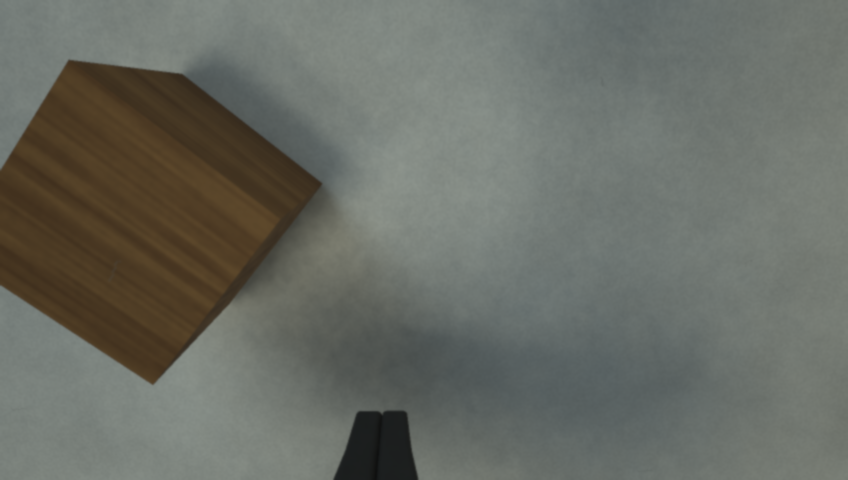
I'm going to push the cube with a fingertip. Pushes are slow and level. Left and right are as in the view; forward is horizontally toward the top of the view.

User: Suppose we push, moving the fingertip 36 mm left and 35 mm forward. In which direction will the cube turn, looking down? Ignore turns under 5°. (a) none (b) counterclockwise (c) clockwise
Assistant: a
